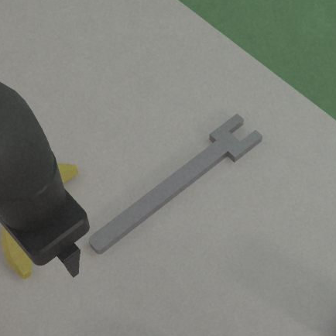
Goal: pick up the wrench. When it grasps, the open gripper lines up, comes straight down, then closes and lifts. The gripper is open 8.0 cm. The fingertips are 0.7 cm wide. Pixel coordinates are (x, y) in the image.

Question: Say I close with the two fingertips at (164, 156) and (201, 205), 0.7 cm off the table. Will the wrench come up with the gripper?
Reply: Yes
